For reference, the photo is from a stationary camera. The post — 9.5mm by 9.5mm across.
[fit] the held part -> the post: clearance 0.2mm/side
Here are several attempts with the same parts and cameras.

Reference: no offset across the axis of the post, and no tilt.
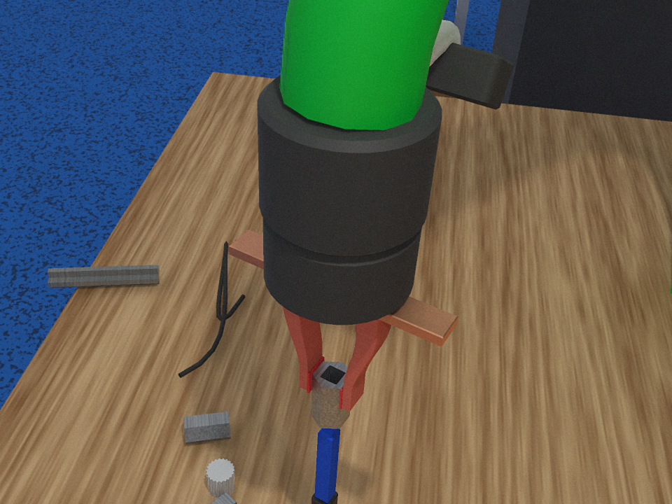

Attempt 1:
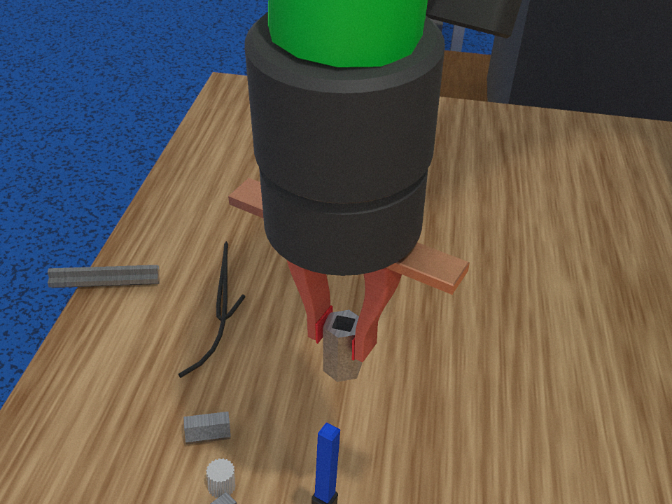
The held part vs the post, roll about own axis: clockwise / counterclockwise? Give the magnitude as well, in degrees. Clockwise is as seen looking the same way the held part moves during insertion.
15° counterclockwise
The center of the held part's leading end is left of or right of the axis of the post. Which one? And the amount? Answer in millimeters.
5 mm right
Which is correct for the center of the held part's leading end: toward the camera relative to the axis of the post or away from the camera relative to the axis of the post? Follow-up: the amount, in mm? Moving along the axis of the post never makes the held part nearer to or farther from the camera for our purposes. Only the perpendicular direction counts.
8 mm away
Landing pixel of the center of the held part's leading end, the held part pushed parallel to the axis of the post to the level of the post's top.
(338, 418)

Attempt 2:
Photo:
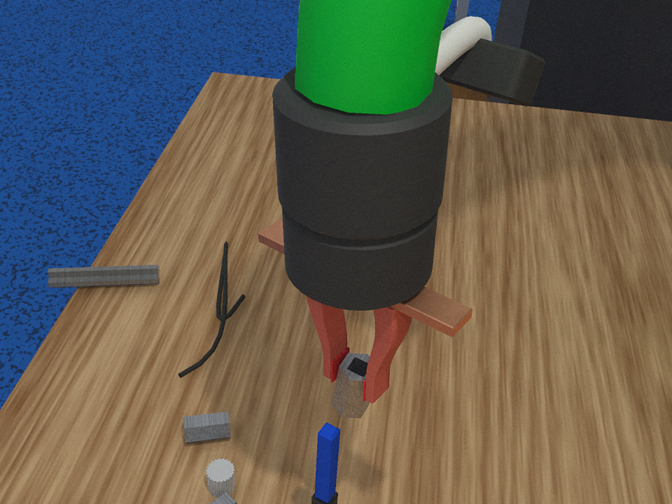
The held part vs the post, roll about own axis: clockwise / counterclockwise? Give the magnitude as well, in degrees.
4° counterclockwise
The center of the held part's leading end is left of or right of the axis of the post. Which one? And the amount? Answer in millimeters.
10 mm right
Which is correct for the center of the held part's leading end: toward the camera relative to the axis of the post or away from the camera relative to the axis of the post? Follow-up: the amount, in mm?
8 mm away
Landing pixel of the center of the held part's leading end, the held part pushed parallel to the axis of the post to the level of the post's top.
(348, 419)

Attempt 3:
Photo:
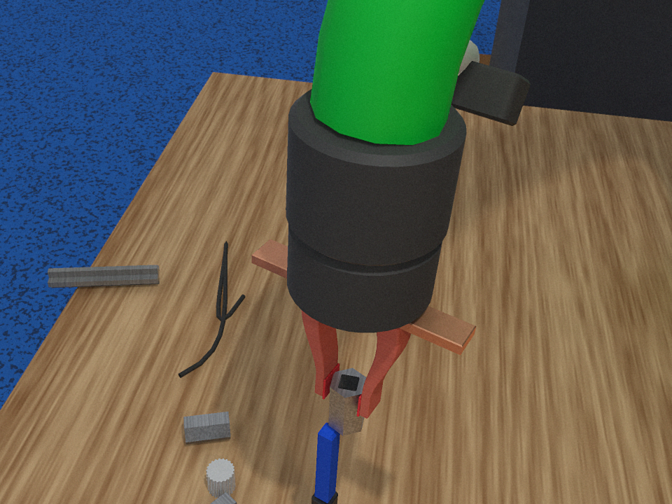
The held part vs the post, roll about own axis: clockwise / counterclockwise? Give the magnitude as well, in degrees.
19° counterclockwise
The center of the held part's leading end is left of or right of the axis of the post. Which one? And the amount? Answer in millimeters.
9 mm right
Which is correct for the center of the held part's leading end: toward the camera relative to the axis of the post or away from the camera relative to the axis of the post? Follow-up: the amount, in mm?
5 mm away
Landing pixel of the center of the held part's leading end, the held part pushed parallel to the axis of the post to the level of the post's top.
(346, 424)

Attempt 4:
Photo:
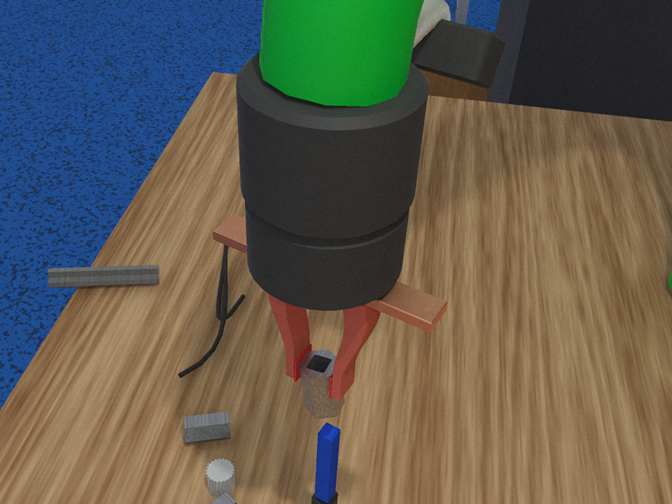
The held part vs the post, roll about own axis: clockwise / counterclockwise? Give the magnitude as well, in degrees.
5° counterclockwise
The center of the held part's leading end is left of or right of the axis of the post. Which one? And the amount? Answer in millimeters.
3 mm left
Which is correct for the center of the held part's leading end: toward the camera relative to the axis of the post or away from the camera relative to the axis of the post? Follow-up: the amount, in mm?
3 mm toward
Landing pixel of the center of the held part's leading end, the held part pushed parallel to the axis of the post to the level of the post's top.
(323, 433)

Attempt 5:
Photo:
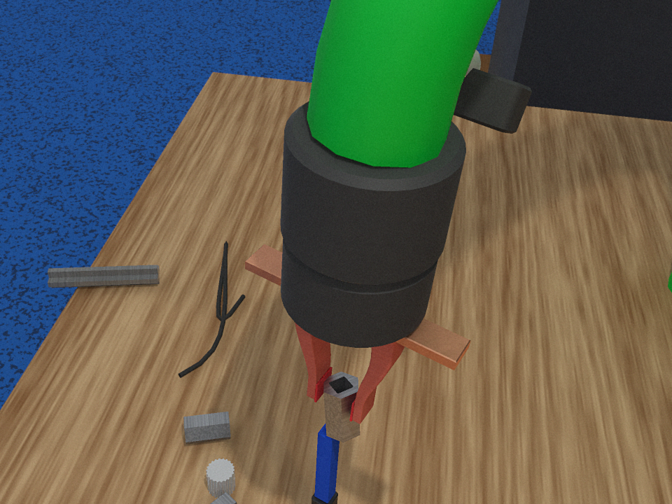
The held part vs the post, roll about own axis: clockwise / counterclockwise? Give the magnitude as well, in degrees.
30° clockwise
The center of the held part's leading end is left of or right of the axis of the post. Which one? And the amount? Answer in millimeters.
8 mm right
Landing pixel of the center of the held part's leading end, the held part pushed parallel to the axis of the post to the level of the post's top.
(343, 430)

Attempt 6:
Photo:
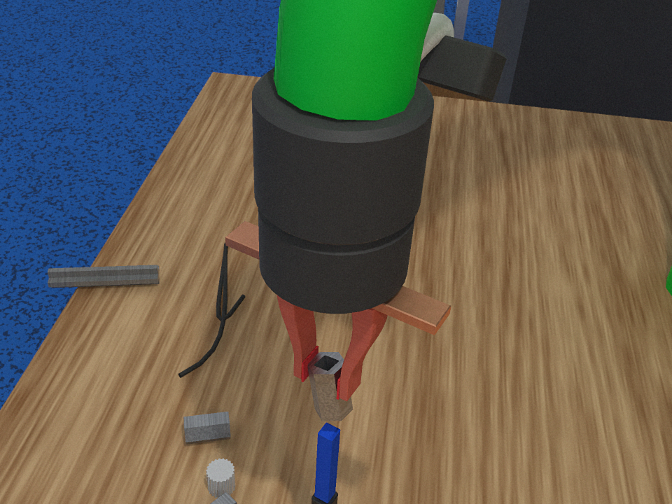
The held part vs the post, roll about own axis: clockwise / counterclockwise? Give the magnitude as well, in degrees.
7° clockwise
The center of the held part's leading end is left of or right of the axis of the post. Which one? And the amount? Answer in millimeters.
2 mm right
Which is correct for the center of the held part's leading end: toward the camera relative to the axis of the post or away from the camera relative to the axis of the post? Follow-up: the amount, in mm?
3 mm away
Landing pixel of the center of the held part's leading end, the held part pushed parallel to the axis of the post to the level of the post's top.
(332, 425)

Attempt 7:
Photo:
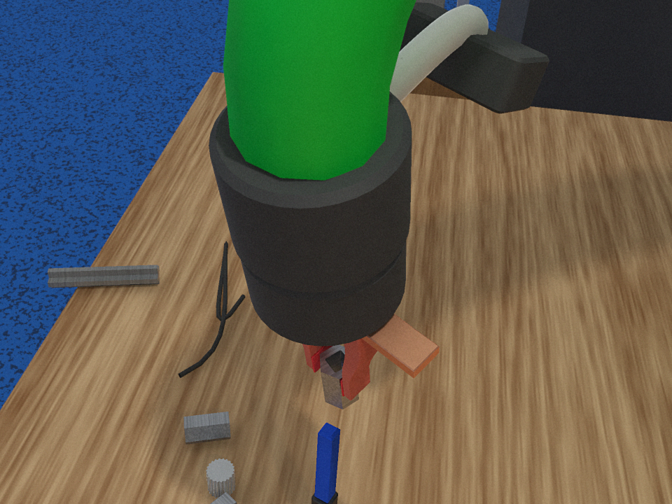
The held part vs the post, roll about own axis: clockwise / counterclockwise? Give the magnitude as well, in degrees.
26° clockwise
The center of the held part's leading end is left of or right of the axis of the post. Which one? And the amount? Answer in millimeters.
5 mm right
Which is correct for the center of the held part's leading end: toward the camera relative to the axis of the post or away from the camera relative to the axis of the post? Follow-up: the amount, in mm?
8 mm away
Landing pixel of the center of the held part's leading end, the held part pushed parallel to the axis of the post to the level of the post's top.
(339, 418)
